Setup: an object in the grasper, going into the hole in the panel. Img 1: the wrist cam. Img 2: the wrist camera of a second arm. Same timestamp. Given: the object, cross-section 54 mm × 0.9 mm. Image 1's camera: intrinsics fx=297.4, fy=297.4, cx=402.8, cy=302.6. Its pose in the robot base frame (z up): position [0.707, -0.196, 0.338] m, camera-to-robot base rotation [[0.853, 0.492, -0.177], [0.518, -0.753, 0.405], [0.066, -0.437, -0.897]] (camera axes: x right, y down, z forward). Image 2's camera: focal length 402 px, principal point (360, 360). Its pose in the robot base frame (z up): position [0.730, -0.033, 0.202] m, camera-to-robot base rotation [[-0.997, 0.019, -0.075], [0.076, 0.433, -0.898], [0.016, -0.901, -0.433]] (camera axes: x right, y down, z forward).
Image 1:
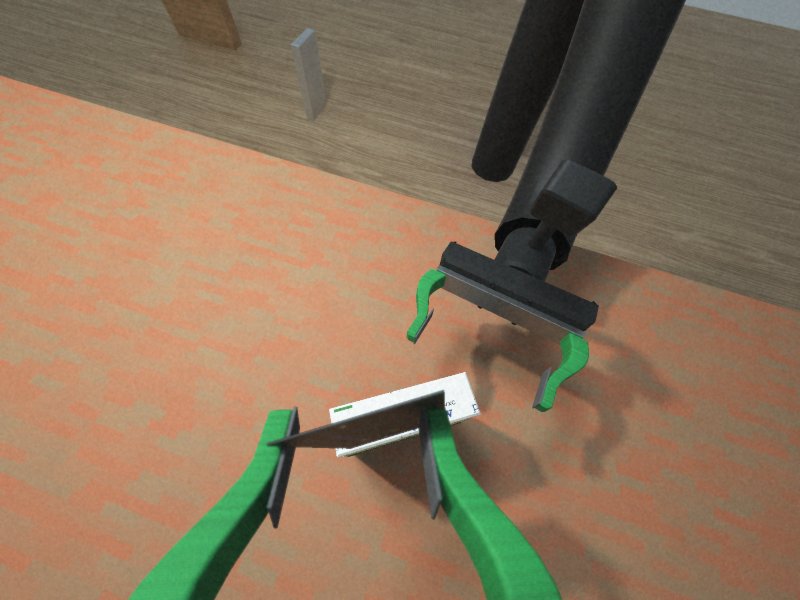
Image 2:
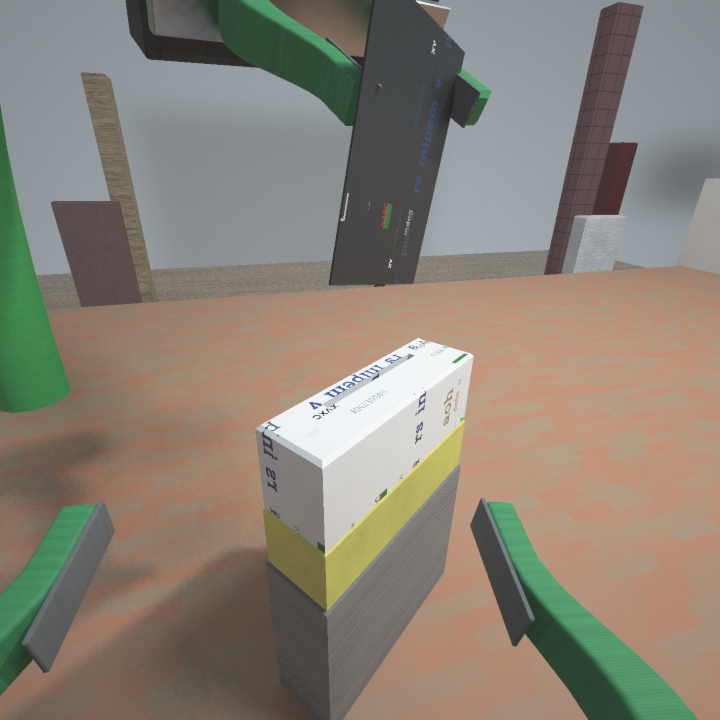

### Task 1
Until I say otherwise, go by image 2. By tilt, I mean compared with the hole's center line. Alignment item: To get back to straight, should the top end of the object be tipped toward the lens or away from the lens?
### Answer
The top end should be tipped 7° toward the lens.
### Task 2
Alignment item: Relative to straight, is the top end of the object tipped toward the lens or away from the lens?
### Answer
The top end is tipped 7° away from the lens.
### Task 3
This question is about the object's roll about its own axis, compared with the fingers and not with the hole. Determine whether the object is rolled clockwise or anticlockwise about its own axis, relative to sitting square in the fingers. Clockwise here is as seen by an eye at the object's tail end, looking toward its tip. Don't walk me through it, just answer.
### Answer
Anticlockwise
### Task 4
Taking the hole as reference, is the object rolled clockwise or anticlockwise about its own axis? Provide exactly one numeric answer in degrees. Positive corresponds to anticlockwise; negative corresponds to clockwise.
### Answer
0
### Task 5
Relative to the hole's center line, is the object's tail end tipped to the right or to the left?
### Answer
Right
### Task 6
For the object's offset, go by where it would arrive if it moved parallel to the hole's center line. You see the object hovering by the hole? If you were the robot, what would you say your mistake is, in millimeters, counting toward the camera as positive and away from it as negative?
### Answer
-11.7 mm
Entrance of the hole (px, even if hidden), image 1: (406, 420)
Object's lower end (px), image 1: (398, 433)
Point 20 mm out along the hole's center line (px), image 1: (408, 417)
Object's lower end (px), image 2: (376, 284)
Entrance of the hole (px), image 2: (373, 377)
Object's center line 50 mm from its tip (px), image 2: (404, 141)
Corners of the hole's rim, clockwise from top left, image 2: (321, 404), (408, 353), (415, 355), (328, 407)
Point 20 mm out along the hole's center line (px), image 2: (375, 329)
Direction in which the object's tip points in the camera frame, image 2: [-0.18, 0.93, 0.33]
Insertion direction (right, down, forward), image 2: [-0.02, 0.90, 0.43]
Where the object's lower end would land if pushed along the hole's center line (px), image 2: (373, 364)
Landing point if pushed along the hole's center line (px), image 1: (395, 435)
